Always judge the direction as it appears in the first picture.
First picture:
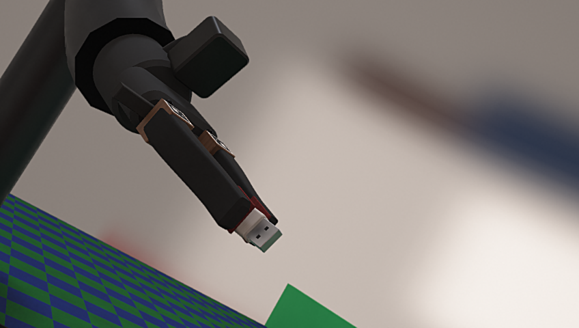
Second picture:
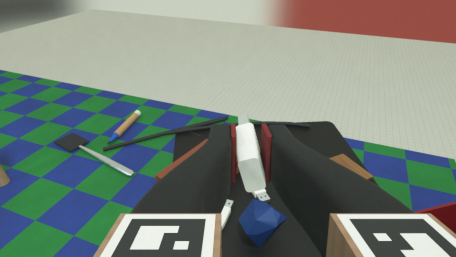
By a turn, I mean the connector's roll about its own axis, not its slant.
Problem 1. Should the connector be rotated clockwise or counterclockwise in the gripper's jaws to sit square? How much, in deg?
16° counterclockwise

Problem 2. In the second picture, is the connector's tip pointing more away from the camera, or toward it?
away
